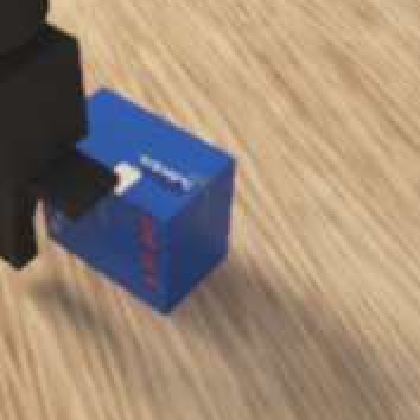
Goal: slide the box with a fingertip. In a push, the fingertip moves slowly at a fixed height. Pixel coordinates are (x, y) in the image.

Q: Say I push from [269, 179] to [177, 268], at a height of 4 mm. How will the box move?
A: It slides, and turns clockwise by about 30° (seen from above).
